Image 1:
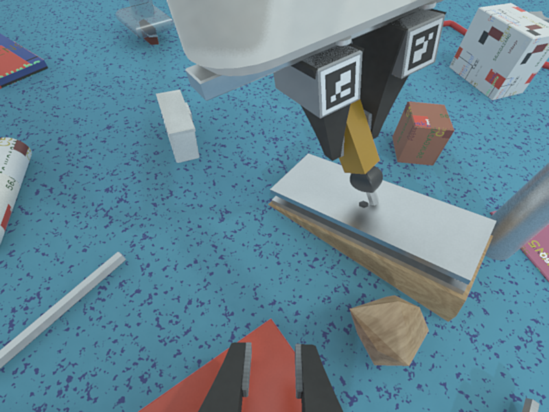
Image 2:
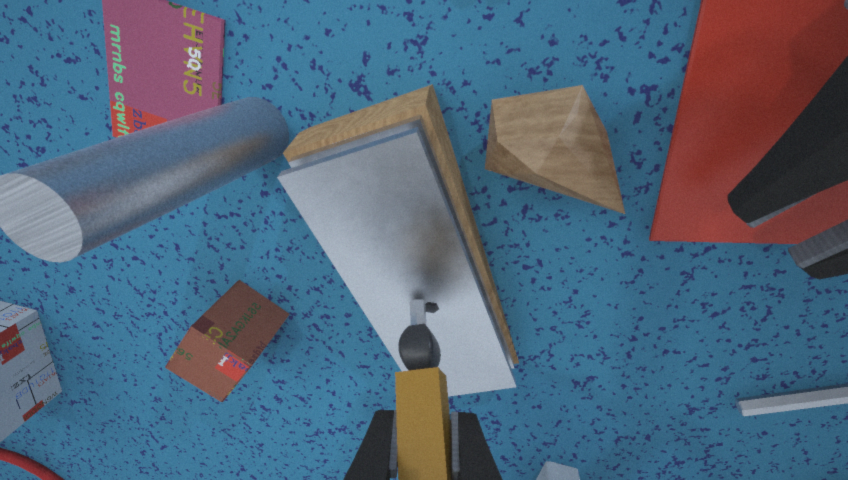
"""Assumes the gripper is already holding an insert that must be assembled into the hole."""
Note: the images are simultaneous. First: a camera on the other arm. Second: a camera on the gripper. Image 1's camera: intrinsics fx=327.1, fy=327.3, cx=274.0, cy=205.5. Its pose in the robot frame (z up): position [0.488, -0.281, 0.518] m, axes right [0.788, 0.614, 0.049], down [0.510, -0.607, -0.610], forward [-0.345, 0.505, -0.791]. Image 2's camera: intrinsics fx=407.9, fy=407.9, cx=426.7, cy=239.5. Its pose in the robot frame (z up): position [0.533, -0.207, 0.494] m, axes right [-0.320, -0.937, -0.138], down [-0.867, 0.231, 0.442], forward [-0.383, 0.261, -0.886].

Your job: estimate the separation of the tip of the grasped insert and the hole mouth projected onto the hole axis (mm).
1.1 mm
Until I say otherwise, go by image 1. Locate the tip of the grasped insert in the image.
(374, 202)
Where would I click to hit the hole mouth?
(363, 204)
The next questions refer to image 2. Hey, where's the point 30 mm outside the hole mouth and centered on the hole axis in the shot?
(423, 396)
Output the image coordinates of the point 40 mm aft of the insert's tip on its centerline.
(426, 451)
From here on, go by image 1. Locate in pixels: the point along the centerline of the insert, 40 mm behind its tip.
(348, 129)
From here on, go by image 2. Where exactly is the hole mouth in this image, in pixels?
(431, 307)
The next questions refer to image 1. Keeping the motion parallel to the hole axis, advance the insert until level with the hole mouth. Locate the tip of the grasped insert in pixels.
(374, 204)
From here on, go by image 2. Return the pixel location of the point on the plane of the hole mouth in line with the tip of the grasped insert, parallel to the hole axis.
(417, 299)
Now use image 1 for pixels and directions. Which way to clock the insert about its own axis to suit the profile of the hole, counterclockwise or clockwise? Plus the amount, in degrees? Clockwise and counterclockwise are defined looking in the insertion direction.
counterclockwise, 8°
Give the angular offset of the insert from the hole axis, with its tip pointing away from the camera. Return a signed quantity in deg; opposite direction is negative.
-10
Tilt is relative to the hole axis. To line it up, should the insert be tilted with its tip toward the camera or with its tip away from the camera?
Tilt it 10° with its tip away from the camera.
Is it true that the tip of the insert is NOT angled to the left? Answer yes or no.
yes
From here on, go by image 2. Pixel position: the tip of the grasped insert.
(417, 301)
